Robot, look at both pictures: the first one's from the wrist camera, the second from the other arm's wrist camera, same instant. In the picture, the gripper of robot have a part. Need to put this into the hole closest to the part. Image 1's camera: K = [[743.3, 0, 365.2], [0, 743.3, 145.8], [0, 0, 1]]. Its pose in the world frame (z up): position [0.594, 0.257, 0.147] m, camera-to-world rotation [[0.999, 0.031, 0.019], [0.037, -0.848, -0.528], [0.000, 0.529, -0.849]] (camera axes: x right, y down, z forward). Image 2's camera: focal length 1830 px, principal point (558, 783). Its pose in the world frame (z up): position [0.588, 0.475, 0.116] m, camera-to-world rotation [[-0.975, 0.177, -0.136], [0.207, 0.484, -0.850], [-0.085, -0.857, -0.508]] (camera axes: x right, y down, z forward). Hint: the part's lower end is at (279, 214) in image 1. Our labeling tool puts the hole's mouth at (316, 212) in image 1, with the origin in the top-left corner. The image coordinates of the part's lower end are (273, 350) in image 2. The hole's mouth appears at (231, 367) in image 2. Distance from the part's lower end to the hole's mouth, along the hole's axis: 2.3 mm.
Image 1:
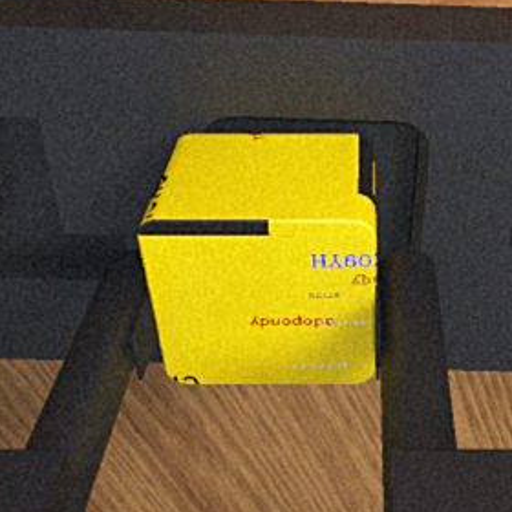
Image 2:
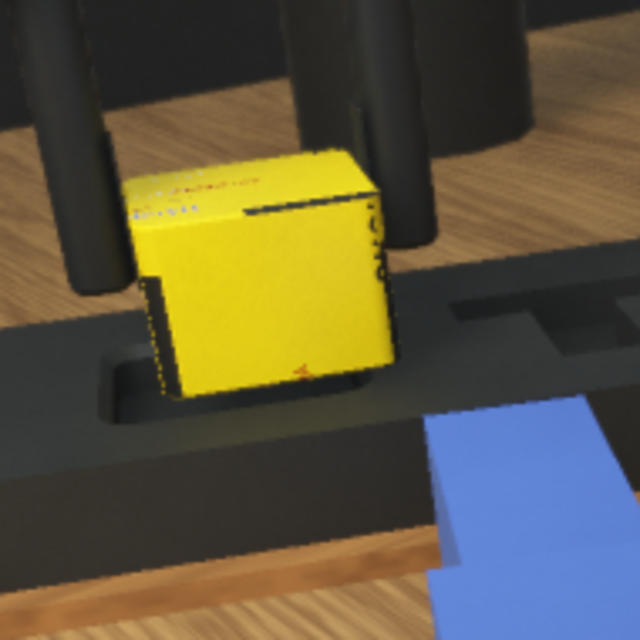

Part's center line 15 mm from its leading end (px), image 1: (271, 262)
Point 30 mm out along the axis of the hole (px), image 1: (306, 315)
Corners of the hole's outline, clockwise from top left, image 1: (210, 124), (421, 130), (407, 288), (223, 283)
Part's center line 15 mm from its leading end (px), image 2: (258, 261)
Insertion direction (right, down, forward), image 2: [0.08, 0.86, 0.51]
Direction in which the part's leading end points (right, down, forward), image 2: [0.08, 0.86, 0.51]
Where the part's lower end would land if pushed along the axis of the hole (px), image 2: (275, 363)
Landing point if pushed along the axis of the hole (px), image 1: (280, 207)

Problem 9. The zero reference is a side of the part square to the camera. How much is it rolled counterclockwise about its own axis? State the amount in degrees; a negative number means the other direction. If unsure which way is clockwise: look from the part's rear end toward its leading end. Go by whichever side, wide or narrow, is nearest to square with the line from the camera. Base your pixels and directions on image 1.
11

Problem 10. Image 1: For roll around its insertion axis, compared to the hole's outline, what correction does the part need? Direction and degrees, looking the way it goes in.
Clockwise 2°

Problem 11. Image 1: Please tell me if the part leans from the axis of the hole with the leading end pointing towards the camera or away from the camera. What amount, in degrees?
0°
